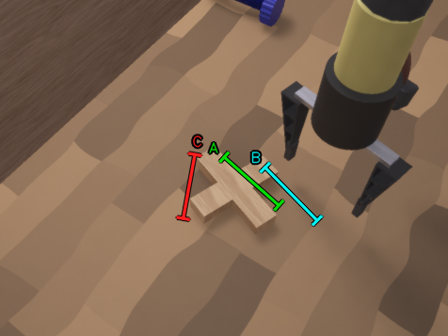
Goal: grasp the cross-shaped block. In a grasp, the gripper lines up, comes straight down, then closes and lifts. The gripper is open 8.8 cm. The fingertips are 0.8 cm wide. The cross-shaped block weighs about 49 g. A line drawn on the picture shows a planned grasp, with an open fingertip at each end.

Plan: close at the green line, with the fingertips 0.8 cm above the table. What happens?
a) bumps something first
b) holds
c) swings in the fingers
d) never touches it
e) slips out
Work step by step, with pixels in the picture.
Open fingertips: (224, 157) and (278, 205)
Way in: a finger hits the cross-shaped block at (221, 155).
Answer: a
